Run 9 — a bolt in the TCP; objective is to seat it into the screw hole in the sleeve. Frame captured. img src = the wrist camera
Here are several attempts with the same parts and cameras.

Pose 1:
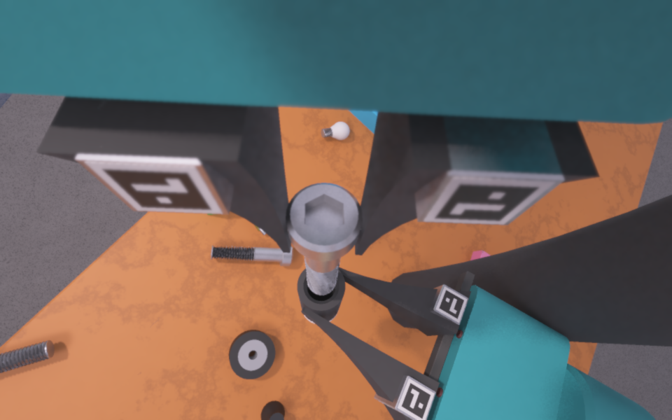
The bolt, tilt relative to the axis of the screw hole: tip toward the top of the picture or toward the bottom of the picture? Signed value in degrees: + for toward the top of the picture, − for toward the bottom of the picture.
0
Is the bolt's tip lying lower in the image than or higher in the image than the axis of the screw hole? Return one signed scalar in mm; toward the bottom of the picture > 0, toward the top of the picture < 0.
0.1

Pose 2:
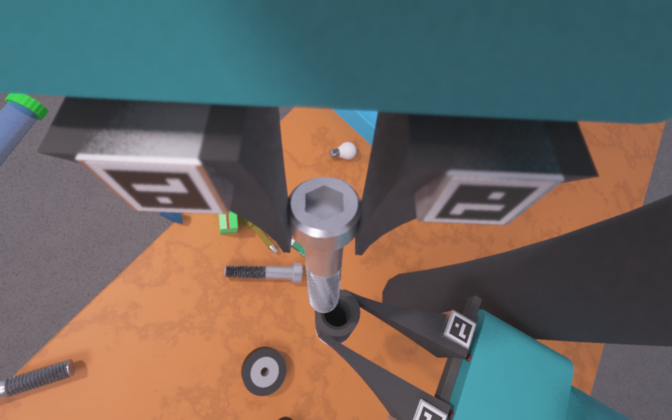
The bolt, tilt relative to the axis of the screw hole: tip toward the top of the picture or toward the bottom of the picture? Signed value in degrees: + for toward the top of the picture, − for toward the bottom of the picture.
-9
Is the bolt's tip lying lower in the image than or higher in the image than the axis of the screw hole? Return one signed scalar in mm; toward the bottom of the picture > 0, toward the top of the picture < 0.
-1.4

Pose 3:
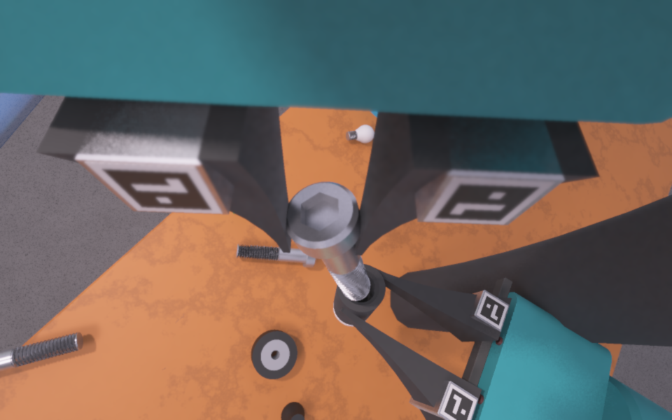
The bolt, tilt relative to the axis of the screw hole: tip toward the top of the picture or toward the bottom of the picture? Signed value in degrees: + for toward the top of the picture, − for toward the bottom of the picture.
-3
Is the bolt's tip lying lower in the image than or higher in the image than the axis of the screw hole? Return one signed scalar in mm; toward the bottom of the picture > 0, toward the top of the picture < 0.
2.7

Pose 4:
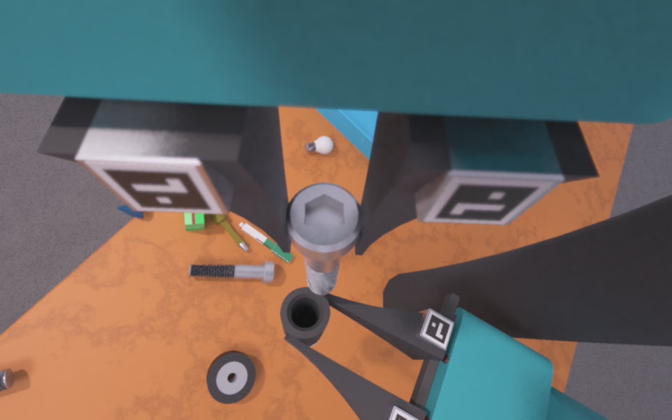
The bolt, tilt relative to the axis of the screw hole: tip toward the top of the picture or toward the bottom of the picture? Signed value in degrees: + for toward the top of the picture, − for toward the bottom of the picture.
1
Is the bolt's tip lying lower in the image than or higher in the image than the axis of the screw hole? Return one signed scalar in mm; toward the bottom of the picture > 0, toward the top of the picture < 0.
-14.2

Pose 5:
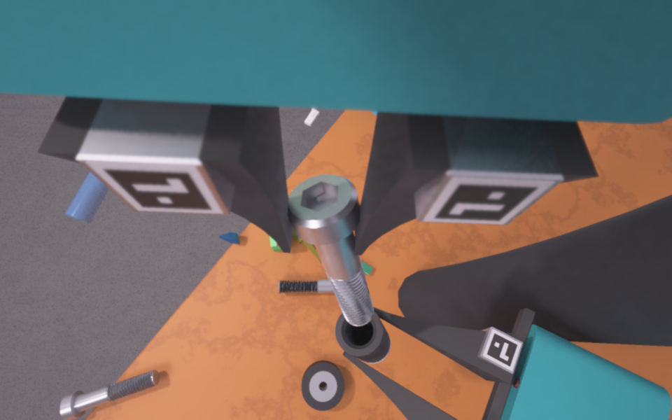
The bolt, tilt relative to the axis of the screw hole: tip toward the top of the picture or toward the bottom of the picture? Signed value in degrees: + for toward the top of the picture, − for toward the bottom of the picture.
-14
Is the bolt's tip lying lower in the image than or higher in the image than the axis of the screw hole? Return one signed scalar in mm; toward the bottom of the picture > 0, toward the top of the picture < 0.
-4.6

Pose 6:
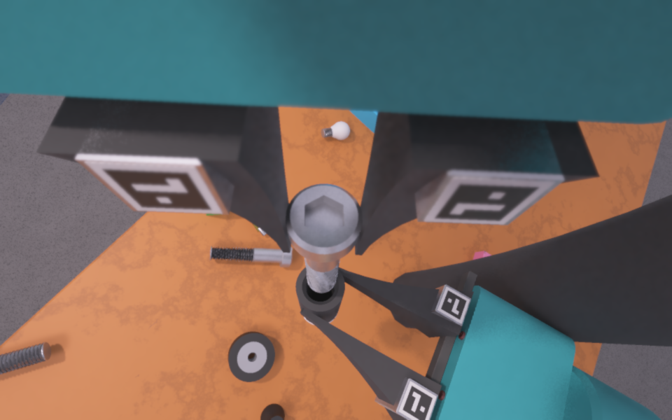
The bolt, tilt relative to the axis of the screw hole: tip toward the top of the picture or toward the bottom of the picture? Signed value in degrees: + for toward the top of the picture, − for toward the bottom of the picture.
1
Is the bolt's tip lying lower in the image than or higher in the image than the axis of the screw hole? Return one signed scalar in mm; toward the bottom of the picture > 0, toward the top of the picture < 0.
-2.2

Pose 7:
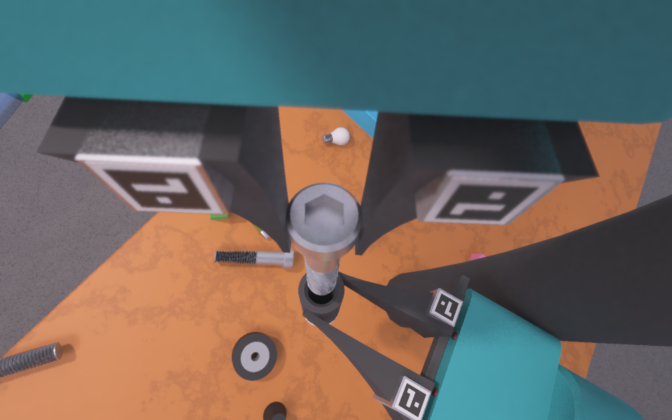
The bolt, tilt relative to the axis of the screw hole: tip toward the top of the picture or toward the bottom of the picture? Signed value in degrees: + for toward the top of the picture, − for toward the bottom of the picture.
0
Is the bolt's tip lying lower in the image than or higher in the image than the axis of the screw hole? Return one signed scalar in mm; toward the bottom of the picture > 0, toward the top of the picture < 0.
0.0
